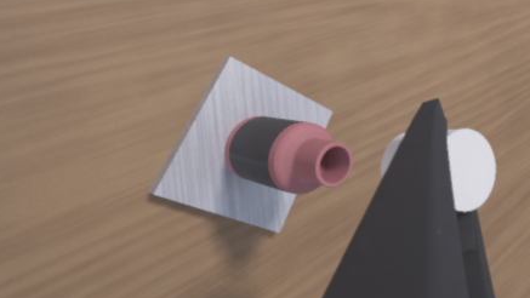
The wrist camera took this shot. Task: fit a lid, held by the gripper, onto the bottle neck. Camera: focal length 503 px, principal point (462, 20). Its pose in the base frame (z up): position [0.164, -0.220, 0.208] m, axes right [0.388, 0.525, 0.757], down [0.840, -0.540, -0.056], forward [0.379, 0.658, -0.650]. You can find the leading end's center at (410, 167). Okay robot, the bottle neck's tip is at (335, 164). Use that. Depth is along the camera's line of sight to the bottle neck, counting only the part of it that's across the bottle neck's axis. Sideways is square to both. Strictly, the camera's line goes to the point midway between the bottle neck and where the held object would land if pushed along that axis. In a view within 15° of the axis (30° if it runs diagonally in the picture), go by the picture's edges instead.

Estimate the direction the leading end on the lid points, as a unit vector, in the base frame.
[0.20, 0.05, -0.98]

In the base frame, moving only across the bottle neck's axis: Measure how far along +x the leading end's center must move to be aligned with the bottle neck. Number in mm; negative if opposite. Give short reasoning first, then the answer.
Move down in the image ≈ 3.8 mm, along [0.59, -0.81, 0.00]
Move farther from the camera ≈ 3.6 mm, along [0.81, 0.59, 0.00]
x: 3.8 × 0.59 + 3.6 × 0.81 = 5.2 mm
Answer: 5.2

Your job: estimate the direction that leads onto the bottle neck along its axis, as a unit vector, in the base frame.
[0.00, 0.00, -1.00]

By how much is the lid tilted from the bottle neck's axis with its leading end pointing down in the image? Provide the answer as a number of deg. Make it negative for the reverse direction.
5

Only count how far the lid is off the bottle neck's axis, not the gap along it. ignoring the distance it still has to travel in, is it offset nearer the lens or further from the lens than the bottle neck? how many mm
nearer the lens, 3.6 mm

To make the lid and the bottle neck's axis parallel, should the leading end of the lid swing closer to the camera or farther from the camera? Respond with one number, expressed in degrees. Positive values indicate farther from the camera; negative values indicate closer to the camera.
-11

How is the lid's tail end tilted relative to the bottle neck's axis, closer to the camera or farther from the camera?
Closer

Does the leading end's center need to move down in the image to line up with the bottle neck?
Yes

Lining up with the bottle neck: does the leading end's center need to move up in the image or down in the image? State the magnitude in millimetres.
3.8 mm down

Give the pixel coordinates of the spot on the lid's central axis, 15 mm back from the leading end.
(442, 168)

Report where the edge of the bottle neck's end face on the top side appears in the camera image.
(341, 142)

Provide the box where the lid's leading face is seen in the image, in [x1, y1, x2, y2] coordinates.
[380, 132, 437, 203]

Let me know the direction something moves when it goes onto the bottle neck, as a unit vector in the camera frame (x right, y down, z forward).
[-0.76, 0.06, 0.65]

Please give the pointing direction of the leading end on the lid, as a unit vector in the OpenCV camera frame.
[-0.64, 0.20, 0.74]

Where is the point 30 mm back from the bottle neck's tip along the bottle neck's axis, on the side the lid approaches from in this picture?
(394, 177)

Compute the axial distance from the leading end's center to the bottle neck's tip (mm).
39.4

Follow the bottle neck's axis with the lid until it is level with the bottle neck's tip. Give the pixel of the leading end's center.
(329, 151)

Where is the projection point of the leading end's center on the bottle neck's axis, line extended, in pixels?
(415, 182)
